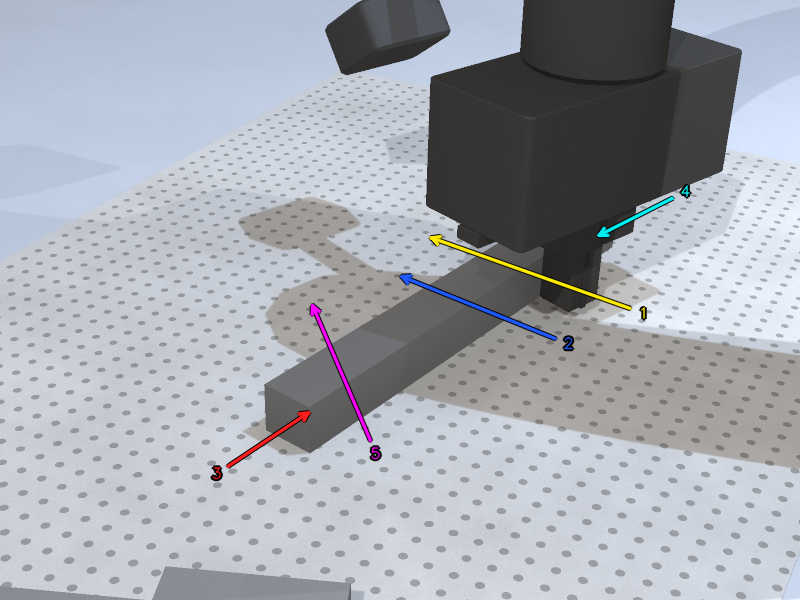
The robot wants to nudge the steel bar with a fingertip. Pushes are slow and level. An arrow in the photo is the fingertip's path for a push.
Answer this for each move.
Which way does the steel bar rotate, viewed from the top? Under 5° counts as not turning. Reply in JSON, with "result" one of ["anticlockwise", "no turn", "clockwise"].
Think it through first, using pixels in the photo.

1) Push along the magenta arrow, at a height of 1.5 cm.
Center of mass: (462, 306)
Path: (370, 440) to (312, 305)
Looking along the push, its line passes 6.2 cm left of the center of mass.
Pushing on the left turns it clockwise.
Answer: {"result": "clockwise"}
